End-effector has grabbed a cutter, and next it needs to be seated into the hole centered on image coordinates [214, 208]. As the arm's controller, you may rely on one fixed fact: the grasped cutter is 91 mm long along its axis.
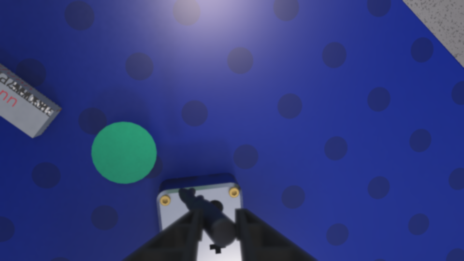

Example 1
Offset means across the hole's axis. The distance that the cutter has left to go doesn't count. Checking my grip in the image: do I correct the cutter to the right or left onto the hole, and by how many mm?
Right, 15.3 mm
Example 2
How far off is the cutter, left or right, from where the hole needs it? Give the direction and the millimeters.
15.3 mm left
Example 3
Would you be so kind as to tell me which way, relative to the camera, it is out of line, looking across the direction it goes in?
Toward the camera
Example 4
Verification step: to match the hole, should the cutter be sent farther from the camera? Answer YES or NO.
YES
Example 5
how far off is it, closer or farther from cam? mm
closer, 15.0 mm
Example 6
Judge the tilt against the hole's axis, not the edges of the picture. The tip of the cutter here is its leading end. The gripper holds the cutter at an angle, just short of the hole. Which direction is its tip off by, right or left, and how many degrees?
Left, 8.9 degrees
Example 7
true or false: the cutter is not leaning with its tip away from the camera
false
